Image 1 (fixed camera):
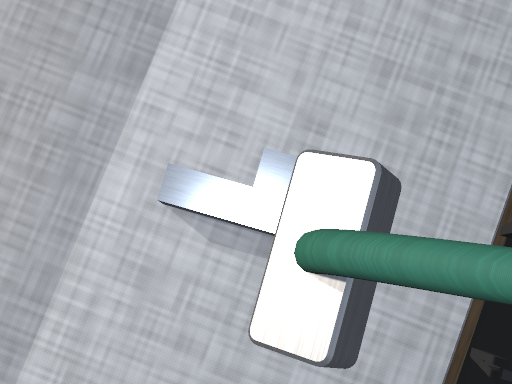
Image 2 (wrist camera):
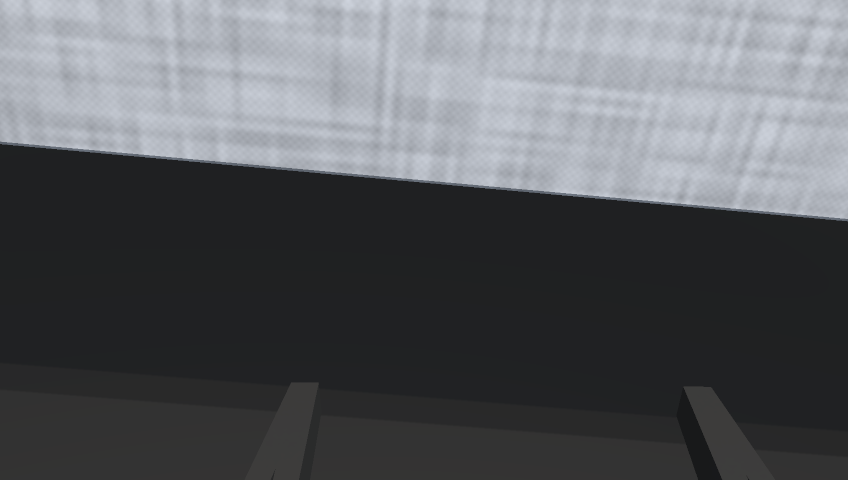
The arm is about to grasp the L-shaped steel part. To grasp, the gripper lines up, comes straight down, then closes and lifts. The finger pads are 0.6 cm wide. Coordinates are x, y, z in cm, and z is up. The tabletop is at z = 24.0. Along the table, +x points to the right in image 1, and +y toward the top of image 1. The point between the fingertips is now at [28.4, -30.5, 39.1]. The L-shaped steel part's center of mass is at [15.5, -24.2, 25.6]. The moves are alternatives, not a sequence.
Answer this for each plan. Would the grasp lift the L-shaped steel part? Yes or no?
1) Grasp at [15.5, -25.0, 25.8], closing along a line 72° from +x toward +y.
Yes
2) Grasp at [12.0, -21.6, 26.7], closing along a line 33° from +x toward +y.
No
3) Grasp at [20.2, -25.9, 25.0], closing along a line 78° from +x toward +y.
No
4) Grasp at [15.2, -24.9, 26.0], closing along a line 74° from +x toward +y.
Yes
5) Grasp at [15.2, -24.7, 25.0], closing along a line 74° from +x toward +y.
Yes
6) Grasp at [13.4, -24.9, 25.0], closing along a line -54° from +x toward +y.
No
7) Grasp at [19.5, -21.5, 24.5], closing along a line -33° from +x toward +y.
No
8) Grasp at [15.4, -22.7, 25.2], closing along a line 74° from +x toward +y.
No
